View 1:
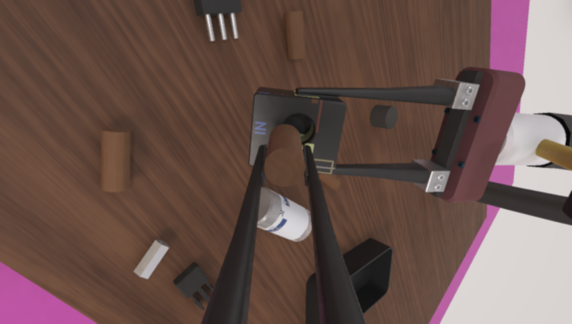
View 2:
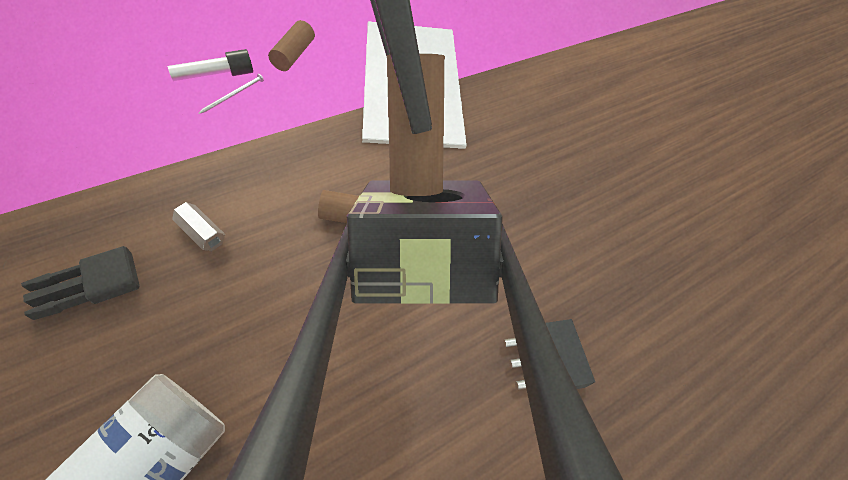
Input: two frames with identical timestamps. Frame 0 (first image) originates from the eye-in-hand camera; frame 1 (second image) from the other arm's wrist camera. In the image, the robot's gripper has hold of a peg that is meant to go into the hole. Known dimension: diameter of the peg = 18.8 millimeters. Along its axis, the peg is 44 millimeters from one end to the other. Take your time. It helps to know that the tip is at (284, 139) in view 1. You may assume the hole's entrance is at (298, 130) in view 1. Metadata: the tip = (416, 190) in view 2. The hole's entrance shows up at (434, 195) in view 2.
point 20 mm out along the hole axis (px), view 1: (299, 140)
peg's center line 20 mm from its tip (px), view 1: (284, 150)
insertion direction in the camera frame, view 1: [0.00, -0.35, 0.94]
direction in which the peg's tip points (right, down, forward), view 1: [0.00, -0.35, 0.94]
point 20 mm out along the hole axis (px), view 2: (434, 134)
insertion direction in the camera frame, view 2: [0.00, 0.95, 0.31]
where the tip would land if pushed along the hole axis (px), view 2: (416, 190)
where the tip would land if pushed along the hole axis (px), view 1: (284, 139)
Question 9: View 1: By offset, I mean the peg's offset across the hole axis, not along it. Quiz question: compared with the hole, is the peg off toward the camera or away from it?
Away from it
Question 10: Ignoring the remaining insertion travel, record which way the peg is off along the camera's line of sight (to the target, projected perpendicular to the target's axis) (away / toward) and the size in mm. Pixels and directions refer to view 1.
Away, 4.7 mm
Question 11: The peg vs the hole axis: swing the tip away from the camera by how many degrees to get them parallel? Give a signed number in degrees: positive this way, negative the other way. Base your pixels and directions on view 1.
0
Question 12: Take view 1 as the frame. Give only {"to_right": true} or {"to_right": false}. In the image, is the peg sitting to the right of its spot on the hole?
{"to_right": false}
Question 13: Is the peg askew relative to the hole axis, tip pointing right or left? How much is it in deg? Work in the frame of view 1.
0°
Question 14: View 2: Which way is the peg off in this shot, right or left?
It's off to the left.
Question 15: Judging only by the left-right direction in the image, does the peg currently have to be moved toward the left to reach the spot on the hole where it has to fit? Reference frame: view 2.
No
